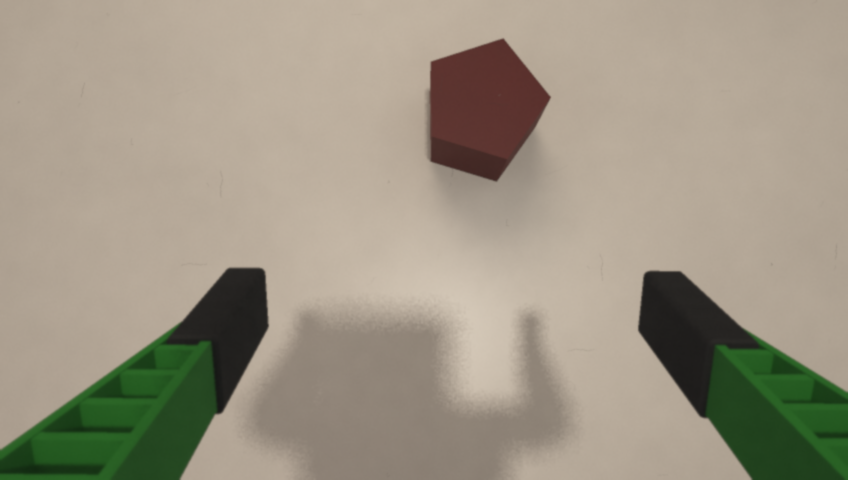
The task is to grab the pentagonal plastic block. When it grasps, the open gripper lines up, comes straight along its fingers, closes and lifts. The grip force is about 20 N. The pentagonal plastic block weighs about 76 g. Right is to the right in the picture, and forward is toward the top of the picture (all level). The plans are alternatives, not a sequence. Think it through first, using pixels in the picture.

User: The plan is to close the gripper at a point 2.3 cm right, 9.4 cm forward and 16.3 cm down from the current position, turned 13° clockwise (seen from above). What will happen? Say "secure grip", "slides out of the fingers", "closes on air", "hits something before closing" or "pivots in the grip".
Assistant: Open fingertips: (400, 104) and (570, 145)
Their height above the table: 1.2 cm
Way in: clear.
The fingers overlap it by 3.6 cm from their tips.
Width at the pads: 5.1 cm
Once gripped, the pads press on it about 20° from head-on.
Weight: about 76 g
Center of mass: (480, 113)
The pads can hold that.
Answer: secure grip

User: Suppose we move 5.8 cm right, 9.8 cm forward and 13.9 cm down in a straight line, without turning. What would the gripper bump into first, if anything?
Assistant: Path of the gripper's tip: (453, 300) to (569, 101)
Height above the table: 17.5 cm to 3.6 cm
After 16.8 cm, a finger hits the pentagonal plastic block at (464, 123).
Answer: The pentagonal plastic block

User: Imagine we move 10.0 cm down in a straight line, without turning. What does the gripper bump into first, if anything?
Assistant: Path of the gripper's tip: (453, 300) to (441, 317)
Height above the table: 17.5 cm to 7.5 cm
Nothing is in the way.
Answer: Nothing

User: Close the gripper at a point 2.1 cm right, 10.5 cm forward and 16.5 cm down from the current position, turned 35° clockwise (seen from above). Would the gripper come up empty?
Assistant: Open fingertips: (411, 57) and (552, 154)
Their height above the table: 1.0 cm
Way in: clear.
The fingers overlap it by 3.9 cm from their tips.
Width at the pads: 5.2 cm
Once gripped, the pads press on it head-on.
Weight: about 76 g
Center of mass: (480, 113)
The pads can hold that.
Answer: No.

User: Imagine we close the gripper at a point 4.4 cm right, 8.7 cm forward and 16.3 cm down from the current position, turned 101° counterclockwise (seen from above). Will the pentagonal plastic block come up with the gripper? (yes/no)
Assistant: Open fingertips: (513, 57) and (548, 224)
Their height above the table: 1.2 cm
Way in: clear.
The fingers overlap it by 2.6 cm from their tips.
They only catch its edge, so the first finger pushes it aside.
Answer: no

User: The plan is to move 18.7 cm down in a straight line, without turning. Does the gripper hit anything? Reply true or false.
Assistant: Path of the gripper's tip: (453, 300) to (437, 323)
Height above the table: 17.5 cm to -1.2 cm
After 17.2 cm, a finger hits the table at (333, 335).
Answer: true
